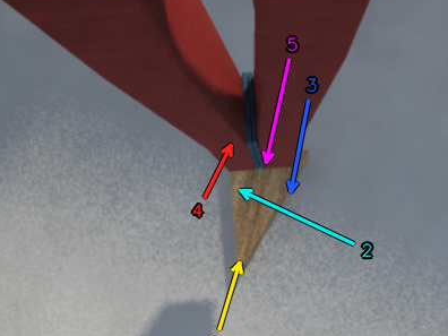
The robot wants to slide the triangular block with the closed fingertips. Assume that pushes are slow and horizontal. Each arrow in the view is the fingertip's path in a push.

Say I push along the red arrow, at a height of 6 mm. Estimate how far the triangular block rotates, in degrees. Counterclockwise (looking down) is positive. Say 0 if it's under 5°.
-15
